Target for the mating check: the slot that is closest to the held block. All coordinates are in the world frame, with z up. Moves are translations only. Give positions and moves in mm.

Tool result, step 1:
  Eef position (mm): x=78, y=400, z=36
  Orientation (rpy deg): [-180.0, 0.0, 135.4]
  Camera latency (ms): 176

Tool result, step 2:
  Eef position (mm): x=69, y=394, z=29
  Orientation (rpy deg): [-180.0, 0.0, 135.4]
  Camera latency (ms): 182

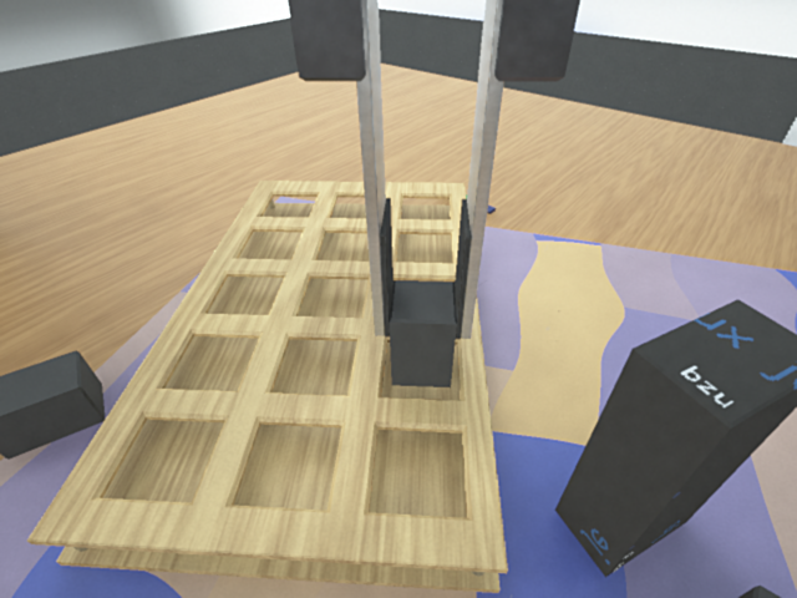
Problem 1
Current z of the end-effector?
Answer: 29

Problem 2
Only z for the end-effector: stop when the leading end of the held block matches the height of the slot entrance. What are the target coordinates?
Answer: x=69, y=394, z=29

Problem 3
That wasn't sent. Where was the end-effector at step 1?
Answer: x=78, y=400, z=36
